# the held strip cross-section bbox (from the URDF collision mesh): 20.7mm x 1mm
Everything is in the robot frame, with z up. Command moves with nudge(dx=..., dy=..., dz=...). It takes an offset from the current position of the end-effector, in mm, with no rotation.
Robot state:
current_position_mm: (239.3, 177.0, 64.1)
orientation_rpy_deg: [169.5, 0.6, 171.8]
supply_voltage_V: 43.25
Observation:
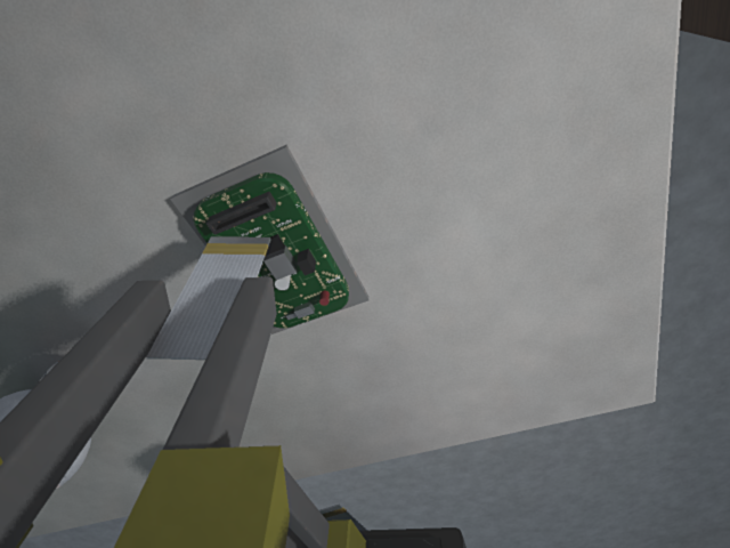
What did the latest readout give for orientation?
[169.5, 0.6, 171.8]
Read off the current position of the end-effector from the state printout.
(239.3, 177.0, 64.1)
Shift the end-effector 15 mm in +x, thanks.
nudge(dx=15.0, dy=0.0, dz=0.0)
